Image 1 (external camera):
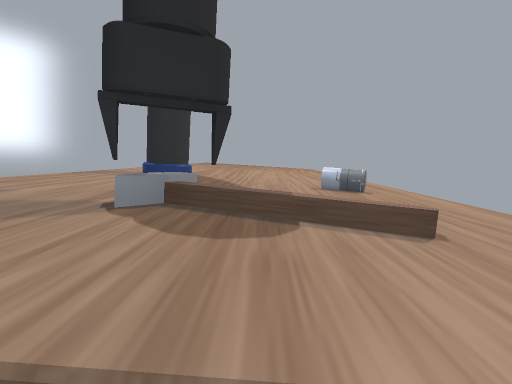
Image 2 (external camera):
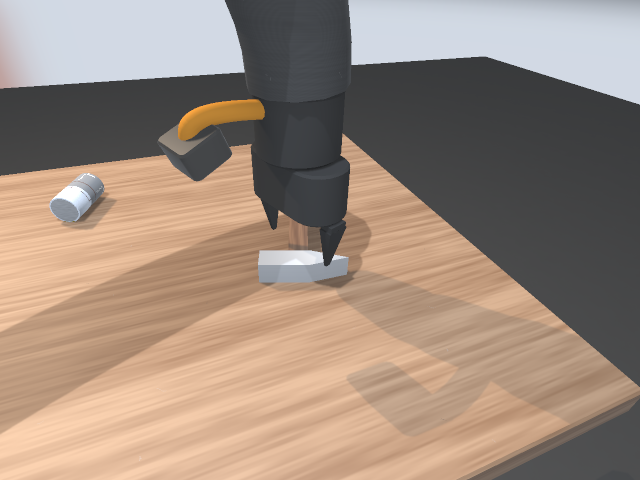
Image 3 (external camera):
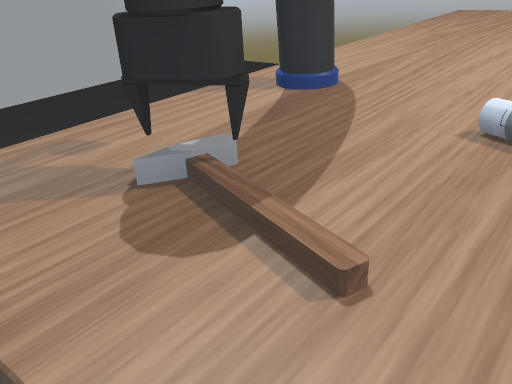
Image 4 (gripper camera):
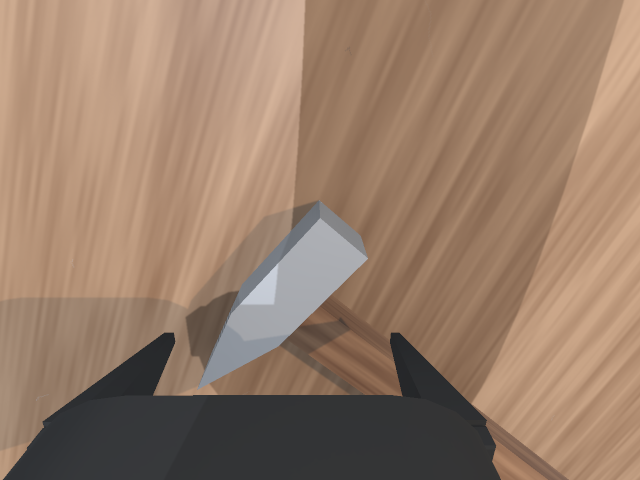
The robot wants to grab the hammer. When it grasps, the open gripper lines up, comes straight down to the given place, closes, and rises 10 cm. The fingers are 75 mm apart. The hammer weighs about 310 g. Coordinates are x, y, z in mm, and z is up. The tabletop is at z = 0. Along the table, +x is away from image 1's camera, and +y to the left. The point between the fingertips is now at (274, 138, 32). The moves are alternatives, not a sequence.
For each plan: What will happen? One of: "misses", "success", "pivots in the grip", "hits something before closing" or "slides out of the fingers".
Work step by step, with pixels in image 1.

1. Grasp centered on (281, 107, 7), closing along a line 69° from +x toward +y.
Open fingertips: (167, 189) and (243, 198)
Their height above the table: 7 mm
Way in: a finger hits the hammer at (169, 172).
Answer: hits something before closing

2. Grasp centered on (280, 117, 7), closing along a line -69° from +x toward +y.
Open fingertips: (144, 192) and (234, 194)
Their height above the table: 7 mm
Way in: a finger hits the hammer at (145, 173).
Answer: hits something before closing
